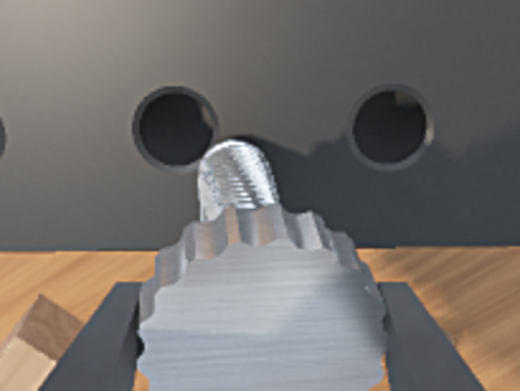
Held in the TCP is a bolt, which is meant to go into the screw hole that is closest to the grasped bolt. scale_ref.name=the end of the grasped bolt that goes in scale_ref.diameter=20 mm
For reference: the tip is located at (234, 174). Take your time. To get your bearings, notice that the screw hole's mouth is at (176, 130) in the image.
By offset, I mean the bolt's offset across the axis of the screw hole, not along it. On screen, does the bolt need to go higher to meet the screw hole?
Yes
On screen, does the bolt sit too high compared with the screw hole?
No
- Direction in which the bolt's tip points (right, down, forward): [-0.10, -0.55, 0.83]
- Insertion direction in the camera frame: [-0.01, -0.45, 0.89]
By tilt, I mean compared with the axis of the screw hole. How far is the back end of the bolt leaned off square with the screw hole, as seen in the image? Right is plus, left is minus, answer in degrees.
5.4°
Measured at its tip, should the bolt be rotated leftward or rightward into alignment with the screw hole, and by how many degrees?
Rightward, 5.4°
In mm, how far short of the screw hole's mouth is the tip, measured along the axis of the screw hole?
Can't tell exactly from nearly end-on: roughly 0 to 18 mm. A side view would help.
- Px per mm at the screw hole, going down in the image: 3.7
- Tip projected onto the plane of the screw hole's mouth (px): (234, 166)
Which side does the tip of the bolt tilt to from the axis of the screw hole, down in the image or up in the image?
Up
